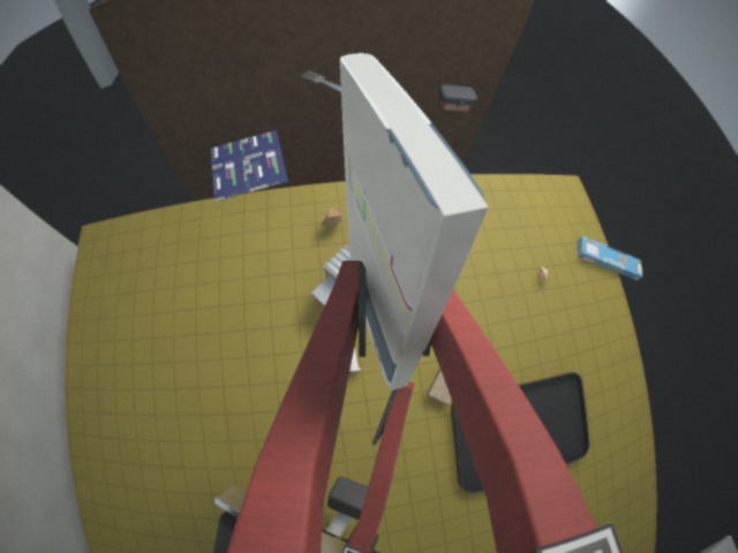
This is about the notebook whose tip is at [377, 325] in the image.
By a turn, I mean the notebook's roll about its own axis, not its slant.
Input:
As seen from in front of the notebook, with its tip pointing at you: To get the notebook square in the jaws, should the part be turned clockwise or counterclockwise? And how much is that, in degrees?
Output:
Counterclockwise, 17°

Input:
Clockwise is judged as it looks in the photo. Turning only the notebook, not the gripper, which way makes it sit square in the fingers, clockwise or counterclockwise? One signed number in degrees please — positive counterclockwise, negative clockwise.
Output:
-17

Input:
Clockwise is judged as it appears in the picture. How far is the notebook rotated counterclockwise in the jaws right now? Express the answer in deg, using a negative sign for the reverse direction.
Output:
17
